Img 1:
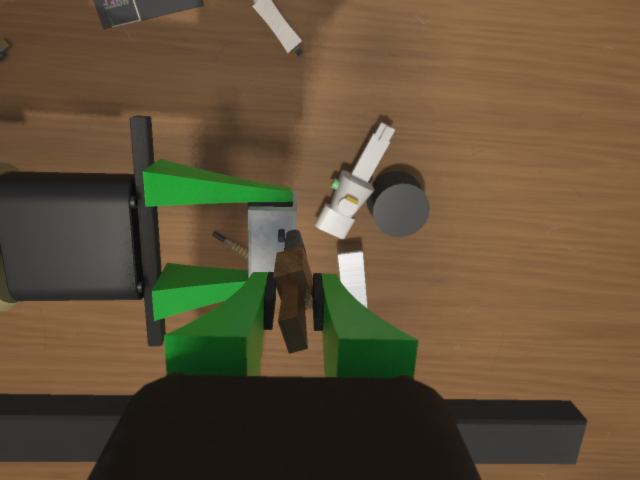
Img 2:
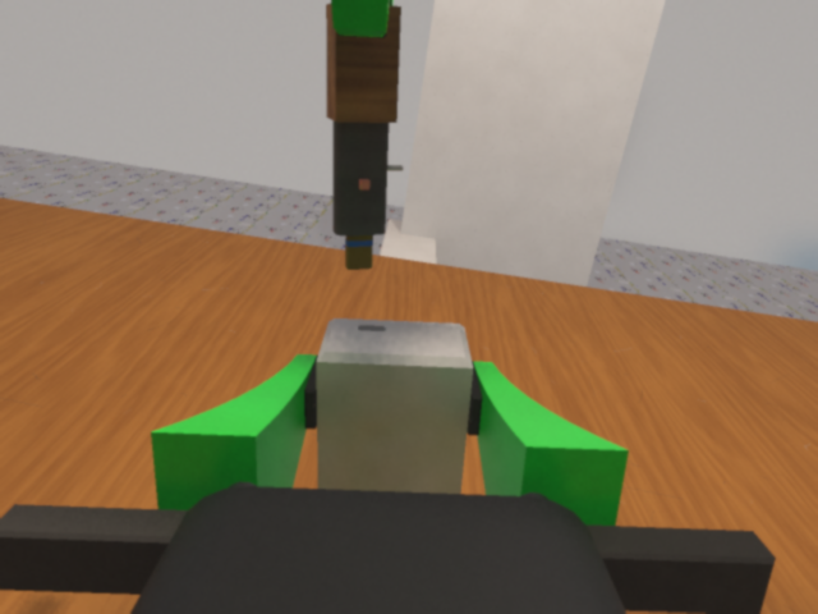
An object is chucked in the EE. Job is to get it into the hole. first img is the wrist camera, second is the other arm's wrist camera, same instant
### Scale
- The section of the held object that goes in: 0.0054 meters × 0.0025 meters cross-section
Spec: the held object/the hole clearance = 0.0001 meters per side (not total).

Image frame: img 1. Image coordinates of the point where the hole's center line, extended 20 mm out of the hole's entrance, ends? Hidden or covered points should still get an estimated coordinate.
(279, 253)

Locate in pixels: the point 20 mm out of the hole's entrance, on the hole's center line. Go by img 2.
(374, 232)

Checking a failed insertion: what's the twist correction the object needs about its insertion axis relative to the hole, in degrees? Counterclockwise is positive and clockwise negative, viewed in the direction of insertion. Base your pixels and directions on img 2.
-18°

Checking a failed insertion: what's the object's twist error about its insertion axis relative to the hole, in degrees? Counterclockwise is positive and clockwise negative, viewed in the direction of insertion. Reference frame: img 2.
18°

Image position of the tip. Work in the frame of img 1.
(295, 236)

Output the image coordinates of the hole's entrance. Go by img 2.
(372, 328)

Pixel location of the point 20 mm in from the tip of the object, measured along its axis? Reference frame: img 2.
(360, 168)

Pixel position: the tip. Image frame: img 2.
(358, 267)

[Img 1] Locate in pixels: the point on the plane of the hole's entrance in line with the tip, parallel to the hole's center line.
(296, 228)

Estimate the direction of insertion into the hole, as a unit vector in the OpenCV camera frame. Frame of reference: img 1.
[-0.04, -0.32, 0.95]

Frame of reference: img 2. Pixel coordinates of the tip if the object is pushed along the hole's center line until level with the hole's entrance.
(357, 316)

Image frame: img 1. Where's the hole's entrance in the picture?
(281, 235)

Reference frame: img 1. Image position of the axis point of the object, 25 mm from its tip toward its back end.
(295, 261)

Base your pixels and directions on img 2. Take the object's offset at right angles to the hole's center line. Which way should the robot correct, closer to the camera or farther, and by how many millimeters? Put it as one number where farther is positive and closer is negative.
-5.8 mm

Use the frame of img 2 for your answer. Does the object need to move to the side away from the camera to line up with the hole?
No

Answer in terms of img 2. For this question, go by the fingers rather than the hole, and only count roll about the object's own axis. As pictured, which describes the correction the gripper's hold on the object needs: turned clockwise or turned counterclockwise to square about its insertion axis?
It needs to be turned clockwise.

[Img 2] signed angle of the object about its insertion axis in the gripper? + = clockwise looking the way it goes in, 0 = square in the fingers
-18°
